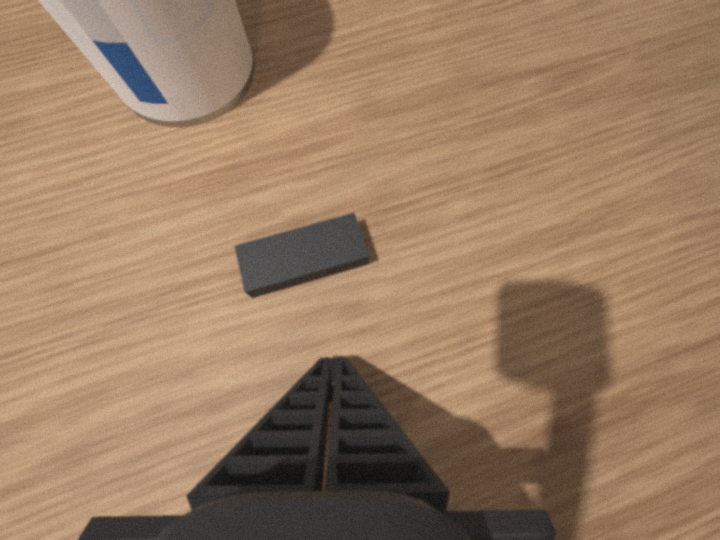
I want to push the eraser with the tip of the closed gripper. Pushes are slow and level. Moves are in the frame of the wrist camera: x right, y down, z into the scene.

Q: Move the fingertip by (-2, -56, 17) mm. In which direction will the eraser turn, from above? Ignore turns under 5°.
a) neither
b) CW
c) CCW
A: c
